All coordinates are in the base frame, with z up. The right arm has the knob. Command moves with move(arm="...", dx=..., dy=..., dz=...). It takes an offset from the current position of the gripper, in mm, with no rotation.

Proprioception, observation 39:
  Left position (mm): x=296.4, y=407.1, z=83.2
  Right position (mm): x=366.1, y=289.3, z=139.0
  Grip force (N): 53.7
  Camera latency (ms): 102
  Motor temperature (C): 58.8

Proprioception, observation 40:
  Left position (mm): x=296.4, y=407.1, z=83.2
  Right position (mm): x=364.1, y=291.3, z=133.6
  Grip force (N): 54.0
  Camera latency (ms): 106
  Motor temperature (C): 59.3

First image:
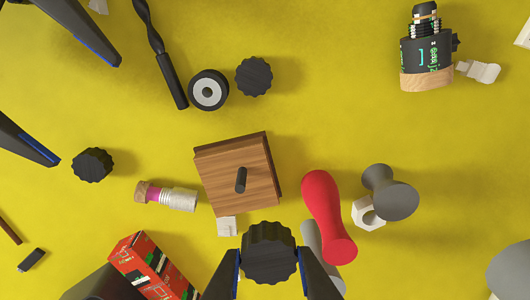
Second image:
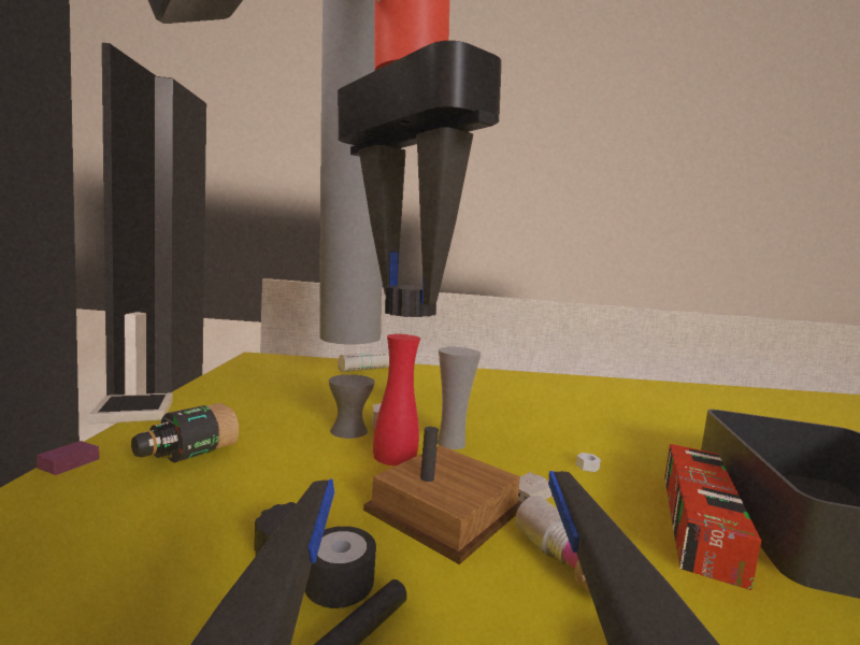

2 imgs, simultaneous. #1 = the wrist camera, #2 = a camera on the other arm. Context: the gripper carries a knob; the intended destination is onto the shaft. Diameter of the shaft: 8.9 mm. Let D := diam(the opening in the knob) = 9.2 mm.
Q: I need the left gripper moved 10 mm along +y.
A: move(arm="left", dx=0.0, dy=10.0, dz=0.0)
